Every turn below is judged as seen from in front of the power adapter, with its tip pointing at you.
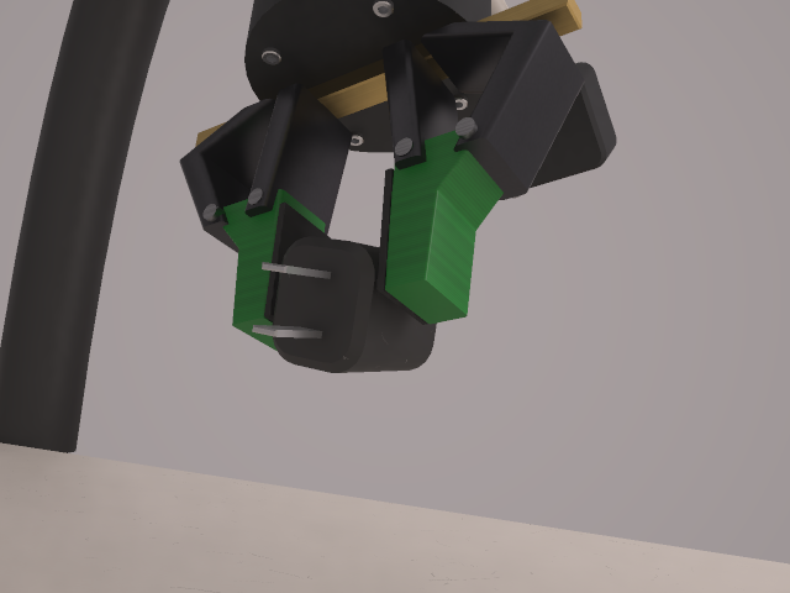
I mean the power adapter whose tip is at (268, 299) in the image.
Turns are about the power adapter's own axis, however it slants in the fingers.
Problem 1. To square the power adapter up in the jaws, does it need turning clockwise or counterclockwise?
counterclockwise
